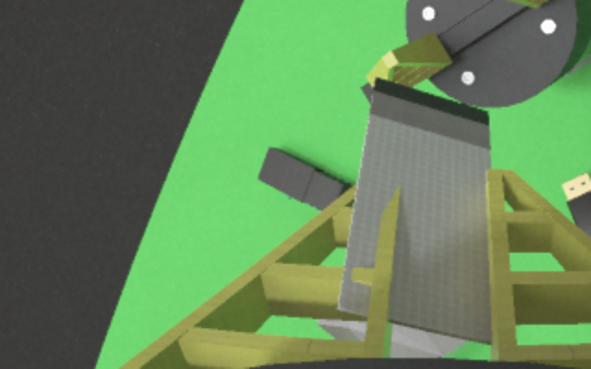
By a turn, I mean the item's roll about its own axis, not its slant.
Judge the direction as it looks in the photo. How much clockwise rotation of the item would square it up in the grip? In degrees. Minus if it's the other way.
-19
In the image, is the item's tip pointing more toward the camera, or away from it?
Away
